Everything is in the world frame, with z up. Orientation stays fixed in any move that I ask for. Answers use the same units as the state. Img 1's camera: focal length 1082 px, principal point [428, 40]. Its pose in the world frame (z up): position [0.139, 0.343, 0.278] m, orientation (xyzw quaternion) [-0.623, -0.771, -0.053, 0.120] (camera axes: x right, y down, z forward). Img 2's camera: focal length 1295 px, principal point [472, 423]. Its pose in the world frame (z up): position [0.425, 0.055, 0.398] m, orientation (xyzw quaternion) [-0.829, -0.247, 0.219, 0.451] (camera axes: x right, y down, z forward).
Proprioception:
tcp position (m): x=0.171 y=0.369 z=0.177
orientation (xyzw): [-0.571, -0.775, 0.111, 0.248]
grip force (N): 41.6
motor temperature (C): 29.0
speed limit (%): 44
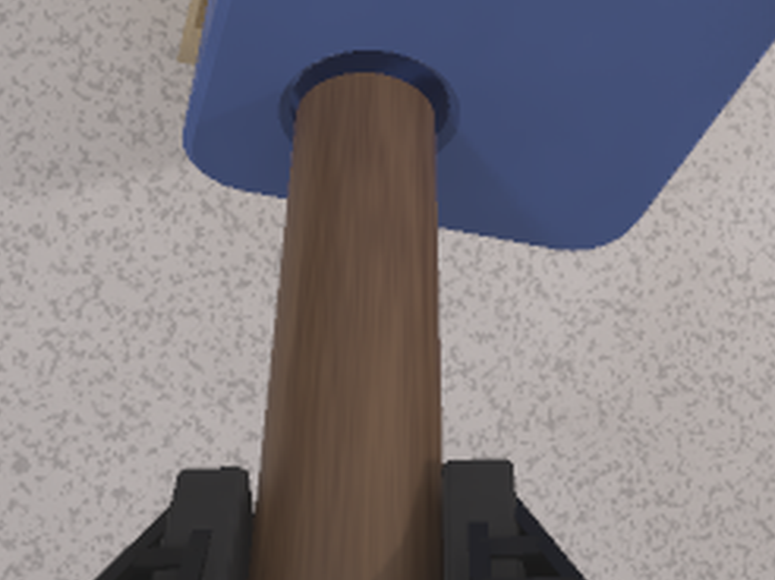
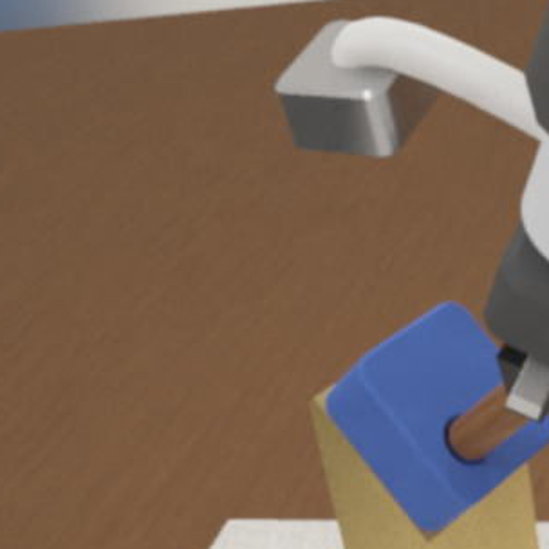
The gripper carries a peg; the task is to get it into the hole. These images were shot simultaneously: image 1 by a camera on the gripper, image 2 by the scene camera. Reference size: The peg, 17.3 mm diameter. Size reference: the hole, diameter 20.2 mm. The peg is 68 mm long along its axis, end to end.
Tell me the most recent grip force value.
41.6 N
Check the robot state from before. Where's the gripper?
x=0.171 y=0.369 z=0.177
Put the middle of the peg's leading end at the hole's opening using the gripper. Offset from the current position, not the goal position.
x=-0.001 y=0.001 z=-0.001
